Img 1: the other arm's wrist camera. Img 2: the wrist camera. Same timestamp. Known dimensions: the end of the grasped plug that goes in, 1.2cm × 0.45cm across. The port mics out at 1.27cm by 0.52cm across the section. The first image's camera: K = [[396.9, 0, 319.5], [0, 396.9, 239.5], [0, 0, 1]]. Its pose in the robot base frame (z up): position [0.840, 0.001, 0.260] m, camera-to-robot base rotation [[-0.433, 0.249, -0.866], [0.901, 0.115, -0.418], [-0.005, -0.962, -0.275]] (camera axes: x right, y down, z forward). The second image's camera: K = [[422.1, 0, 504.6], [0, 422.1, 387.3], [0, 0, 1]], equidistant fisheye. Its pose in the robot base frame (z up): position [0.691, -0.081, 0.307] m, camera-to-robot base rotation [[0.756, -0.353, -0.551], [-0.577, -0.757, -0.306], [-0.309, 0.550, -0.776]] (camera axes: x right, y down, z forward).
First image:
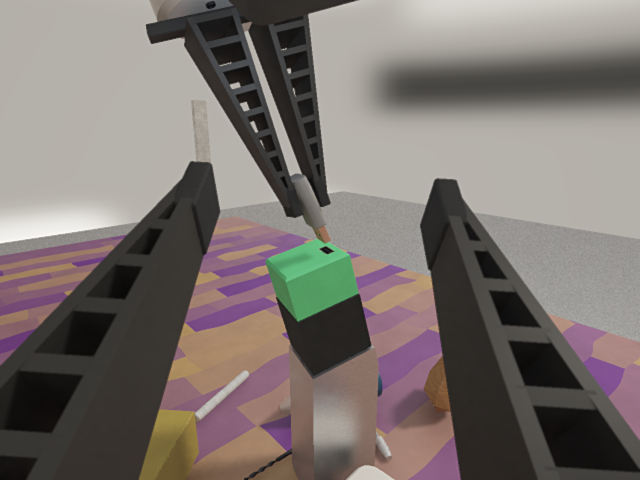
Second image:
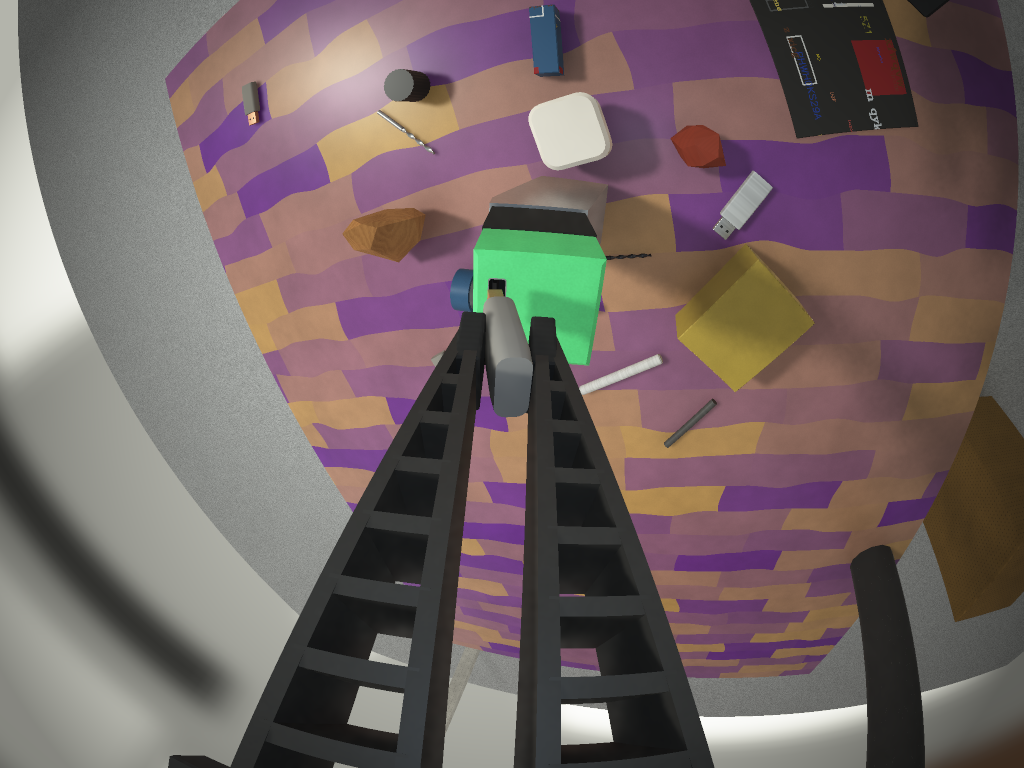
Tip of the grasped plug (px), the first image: (324, 239)
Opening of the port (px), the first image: (326, 250)
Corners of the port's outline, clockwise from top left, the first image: (318, 249), (325, 246), (334, 251), (327, 254)
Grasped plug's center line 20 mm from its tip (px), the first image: (311, 212)
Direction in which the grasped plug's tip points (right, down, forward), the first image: [0.39, 0.82, 0.42]
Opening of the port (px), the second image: (496, 297)
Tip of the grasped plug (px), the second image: (493, 306)
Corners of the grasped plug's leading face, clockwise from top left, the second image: (487, 289), (502, 289), (500, 323), (486, 323)
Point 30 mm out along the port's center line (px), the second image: (487, 342)
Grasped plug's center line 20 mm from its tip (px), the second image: (501, 338)
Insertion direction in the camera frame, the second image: [0.06, -0.59, 0.81]
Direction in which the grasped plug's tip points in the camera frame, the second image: [-0.12, -0.59, 0.80]
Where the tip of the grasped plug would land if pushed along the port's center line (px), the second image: (495, 297)
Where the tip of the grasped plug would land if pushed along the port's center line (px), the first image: (326, 250)
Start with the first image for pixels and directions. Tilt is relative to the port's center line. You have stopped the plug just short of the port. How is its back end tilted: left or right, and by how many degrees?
Left, 9.9°
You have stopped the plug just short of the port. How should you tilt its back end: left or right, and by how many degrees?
Right, 9.9°
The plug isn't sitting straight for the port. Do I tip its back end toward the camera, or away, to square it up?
Away
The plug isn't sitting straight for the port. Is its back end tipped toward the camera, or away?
Toward
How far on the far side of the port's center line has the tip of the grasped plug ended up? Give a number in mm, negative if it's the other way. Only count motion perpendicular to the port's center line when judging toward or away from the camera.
0.2
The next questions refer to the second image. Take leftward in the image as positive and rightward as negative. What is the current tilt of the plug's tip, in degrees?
10.5°
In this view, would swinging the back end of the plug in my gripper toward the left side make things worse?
No
